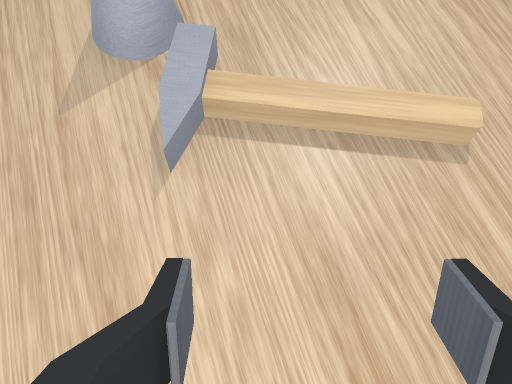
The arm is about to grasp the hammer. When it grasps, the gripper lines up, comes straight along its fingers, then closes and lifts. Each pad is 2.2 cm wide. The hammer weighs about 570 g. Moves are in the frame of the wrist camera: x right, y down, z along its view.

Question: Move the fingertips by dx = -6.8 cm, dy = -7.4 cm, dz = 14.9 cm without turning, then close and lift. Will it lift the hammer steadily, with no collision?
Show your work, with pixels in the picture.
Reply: Open fingertips: [120, 118] and [229, 119]
Their height above the table: 2.7 cm
Way in: clear.
The fingers overlap it by 1.4 cm from their tips.
Width at the pads: 1.4 cm
Once gripped, the pads press on it about 20° from head-on.
Weight: about 570 g
Center of mass: [202, 86]
That's more twist than the pads can resist.
Answer: No

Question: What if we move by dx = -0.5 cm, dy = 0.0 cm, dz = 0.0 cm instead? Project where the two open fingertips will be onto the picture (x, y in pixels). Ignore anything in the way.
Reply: [174, 290] and [418, 290]
